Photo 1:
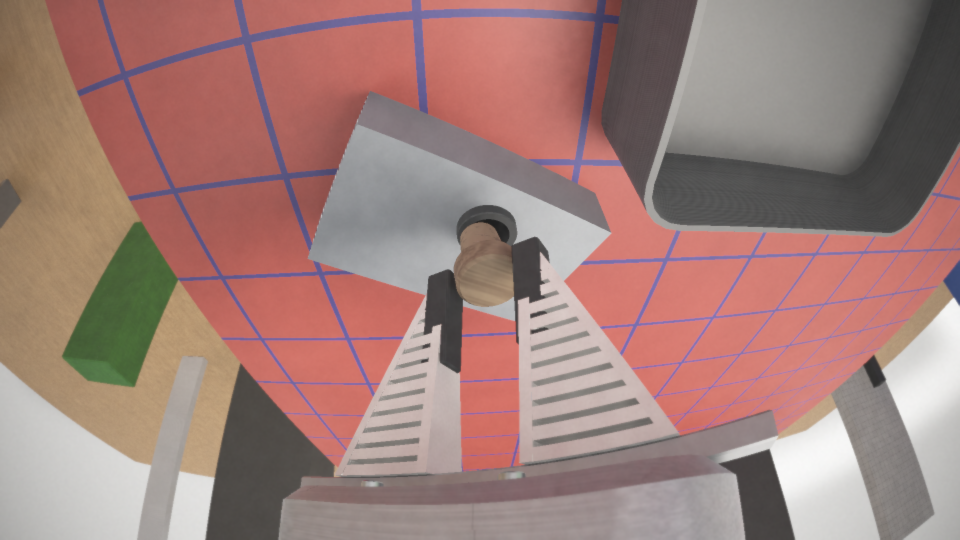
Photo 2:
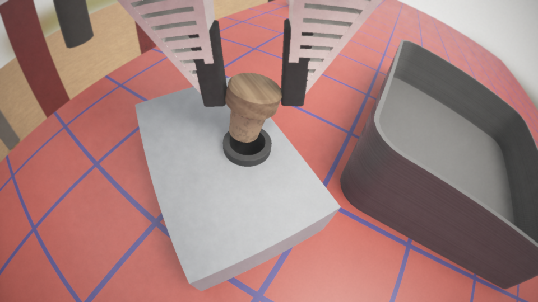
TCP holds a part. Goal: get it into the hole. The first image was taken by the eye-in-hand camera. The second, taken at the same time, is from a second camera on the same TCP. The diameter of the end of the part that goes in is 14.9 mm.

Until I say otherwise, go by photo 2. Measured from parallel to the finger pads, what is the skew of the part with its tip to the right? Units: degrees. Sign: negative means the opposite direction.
-15
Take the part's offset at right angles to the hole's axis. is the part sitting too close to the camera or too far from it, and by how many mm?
too far from the camera, 2.9 mm
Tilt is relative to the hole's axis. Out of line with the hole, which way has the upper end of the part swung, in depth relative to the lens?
Away from the lens
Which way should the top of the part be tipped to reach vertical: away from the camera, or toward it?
toward
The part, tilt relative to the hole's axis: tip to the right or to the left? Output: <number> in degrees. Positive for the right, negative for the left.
-9
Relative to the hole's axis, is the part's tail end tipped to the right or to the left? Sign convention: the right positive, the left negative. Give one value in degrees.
9
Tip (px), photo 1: (478, 238)
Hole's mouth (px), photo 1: (487, 236)
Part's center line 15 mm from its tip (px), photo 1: (486, 265)
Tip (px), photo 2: (243, 131)
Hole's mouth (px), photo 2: (247, 141)
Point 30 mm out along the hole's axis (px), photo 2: (250, 83)
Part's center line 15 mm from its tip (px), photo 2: (251, 104)
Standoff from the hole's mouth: 2.6 mm
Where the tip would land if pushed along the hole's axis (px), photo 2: (243, 135)
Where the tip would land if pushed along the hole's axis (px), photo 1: (478, 233)
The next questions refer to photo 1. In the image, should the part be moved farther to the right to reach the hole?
Yes
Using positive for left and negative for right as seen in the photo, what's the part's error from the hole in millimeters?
+3.0 mm
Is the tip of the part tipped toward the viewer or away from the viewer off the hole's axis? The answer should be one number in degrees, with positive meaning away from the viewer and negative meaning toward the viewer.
8
